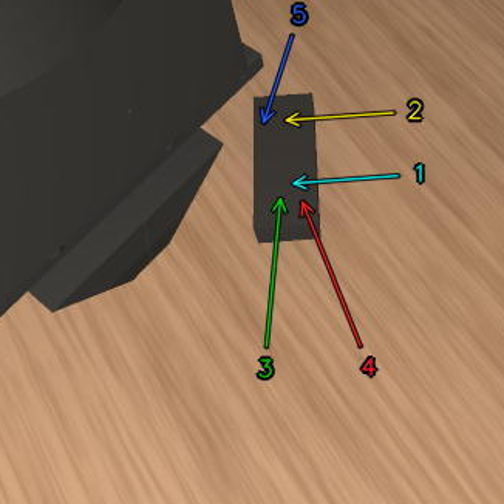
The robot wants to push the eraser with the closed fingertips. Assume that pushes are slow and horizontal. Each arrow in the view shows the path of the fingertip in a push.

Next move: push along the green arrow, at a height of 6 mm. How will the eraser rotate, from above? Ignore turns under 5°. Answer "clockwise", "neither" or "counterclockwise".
neither
